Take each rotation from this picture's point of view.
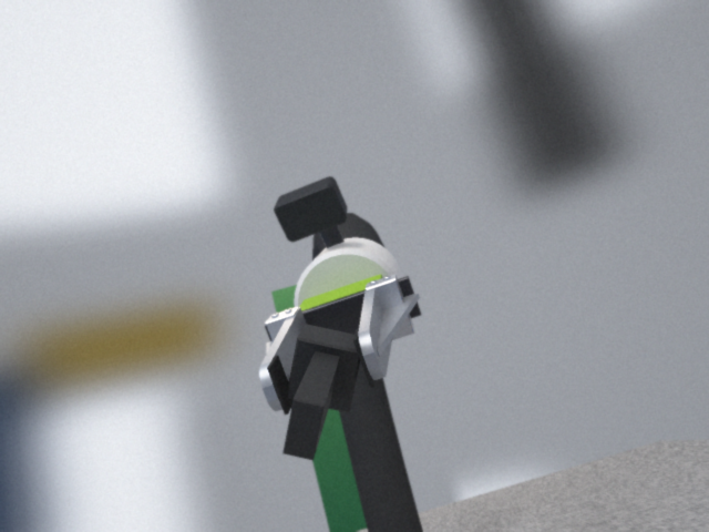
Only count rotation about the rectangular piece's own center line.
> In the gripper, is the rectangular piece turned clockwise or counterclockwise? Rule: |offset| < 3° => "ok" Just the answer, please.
Clockwise

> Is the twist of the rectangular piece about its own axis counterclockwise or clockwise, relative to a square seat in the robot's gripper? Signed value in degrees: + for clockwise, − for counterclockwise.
31.0
